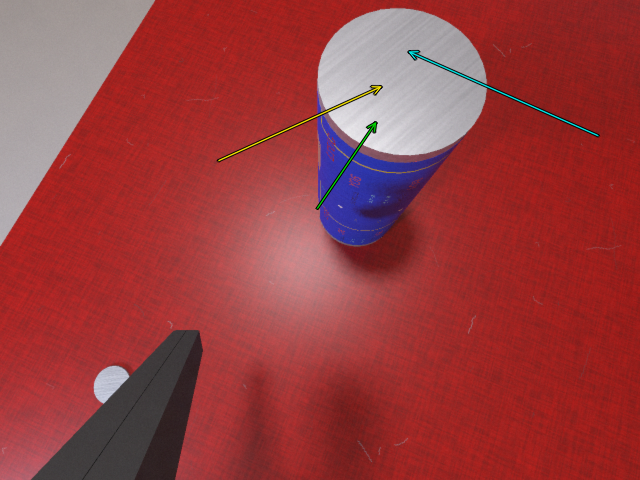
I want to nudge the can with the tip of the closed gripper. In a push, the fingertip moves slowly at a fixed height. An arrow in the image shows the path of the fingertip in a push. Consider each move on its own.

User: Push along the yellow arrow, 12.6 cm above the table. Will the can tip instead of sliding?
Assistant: Yes

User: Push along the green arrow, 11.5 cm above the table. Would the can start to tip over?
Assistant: Yes.
